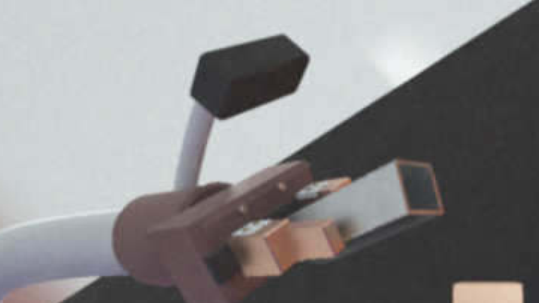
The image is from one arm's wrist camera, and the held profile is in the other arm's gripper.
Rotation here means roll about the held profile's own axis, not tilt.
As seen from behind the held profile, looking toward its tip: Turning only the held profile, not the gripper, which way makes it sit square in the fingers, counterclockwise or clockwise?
clockwise
